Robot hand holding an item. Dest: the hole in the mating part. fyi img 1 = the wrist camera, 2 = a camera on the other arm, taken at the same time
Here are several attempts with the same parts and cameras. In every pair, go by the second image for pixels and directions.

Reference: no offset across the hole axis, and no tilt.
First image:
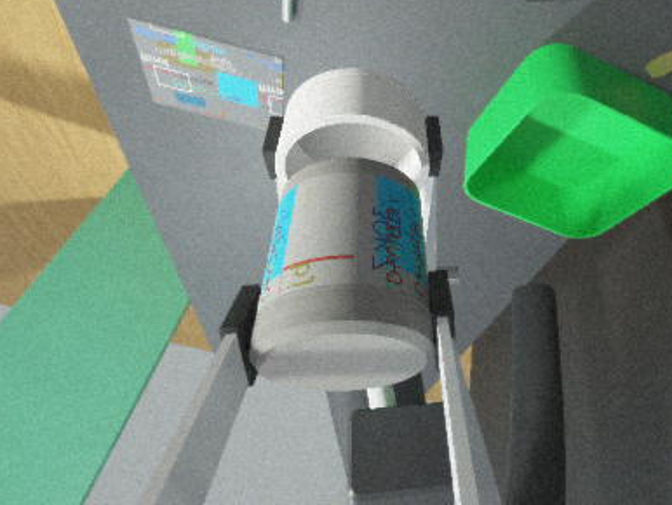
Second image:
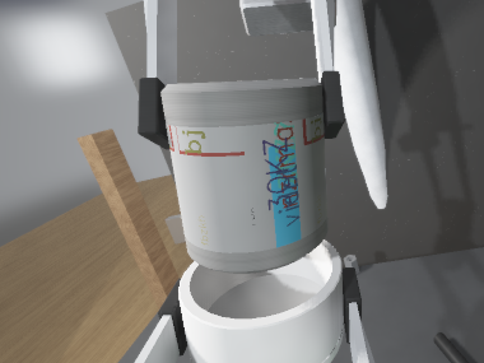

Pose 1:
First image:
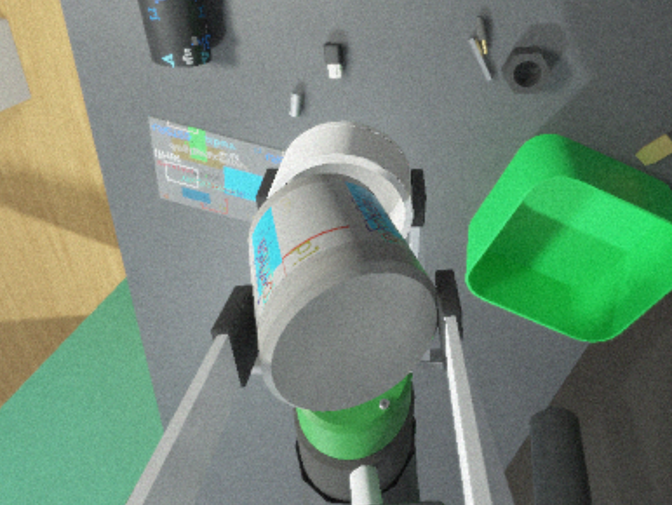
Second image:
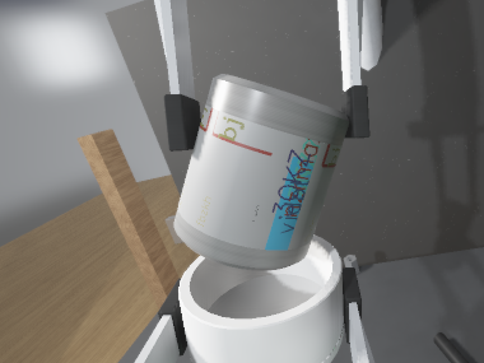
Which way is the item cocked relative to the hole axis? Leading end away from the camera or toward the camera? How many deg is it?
toward, 2°

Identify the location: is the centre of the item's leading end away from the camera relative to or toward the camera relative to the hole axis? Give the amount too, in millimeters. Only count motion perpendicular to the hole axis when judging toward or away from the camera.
away, 4.0 mm

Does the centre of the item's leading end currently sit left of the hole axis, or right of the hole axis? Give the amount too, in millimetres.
left, 5.6 mm
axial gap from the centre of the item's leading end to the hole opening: 10.0 mm
